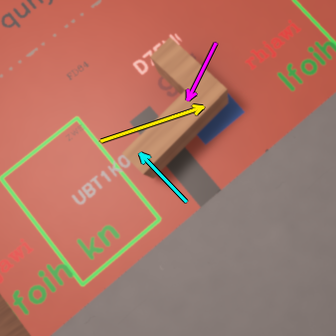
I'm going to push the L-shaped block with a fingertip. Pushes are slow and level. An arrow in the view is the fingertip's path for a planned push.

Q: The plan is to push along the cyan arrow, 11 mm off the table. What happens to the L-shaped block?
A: It slides, and turns clockwise by about 35° (seen from above).
